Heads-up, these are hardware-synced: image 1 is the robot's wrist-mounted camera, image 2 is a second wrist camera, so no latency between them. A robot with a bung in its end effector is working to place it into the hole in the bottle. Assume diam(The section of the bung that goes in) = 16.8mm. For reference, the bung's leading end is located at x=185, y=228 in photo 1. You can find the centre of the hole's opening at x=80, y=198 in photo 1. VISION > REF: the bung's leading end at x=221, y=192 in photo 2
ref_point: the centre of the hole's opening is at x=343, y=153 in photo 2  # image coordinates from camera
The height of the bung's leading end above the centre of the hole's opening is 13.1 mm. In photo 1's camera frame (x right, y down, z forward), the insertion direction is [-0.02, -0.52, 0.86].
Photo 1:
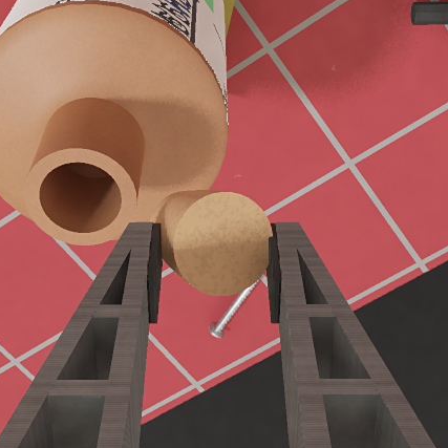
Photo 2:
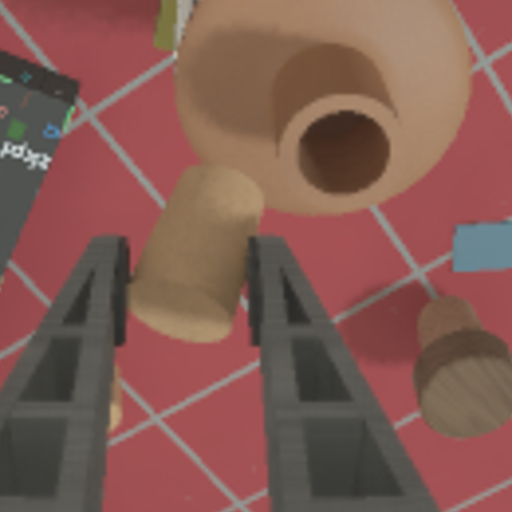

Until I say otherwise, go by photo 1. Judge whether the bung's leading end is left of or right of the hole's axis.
Right
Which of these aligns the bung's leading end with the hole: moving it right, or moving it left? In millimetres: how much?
Left, 22 mm
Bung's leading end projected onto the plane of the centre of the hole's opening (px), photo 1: x=187, y=194
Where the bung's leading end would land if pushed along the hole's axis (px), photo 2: x=220, y=157
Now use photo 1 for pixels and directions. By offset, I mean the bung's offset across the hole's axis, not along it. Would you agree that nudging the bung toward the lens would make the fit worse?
Yes
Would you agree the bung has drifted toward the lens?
Yes
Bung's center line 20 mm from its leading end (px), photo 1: x=216, y=241
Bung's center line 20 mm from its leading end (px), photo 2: x=185, y=289
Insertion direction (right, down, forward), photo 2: [0.00, -0.51, 0.86]
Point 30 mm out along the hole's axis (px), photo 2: x=366, y=239
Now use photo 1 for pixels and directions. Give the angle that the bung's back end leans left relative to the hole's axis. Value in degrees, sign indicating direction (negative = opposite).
-12.9
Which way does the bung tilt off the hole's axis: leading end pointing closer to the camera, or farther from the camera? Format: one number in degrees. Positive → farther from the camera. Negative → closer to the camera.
27.9
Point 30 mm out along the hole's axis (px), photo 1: x=58, y=282
